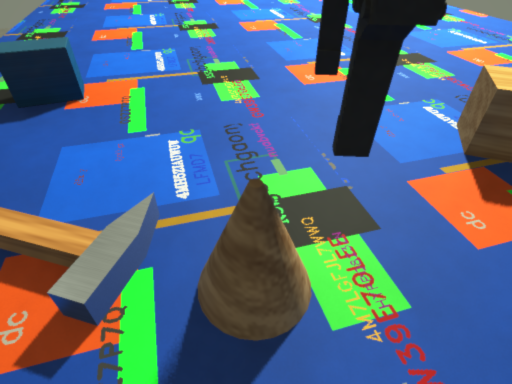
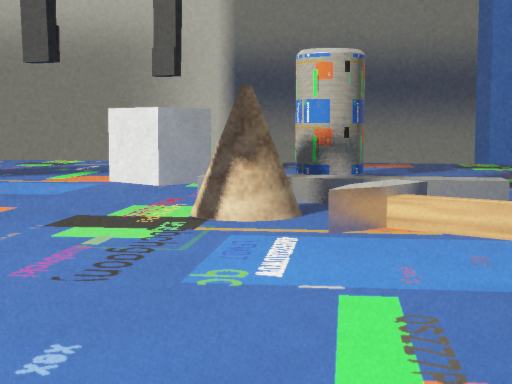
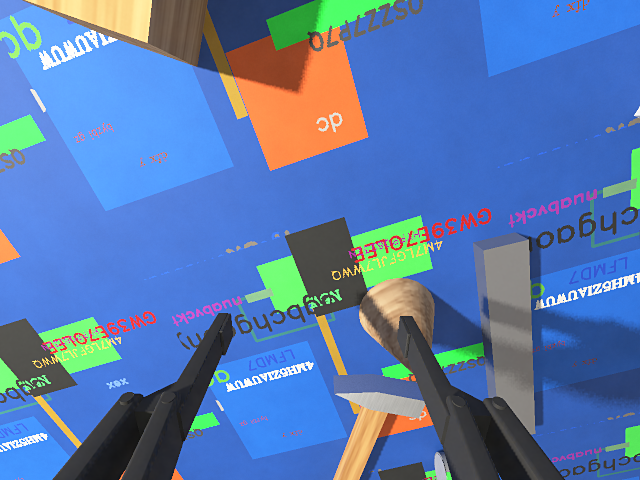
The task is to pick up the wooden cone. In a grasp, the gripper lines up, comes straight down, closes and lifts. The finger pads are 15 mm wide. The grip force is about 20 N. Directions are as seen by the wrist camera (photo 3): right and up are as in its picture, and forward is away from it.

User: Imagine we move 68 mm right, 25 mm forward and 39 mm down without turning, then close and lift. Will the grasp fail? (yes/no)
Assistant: no
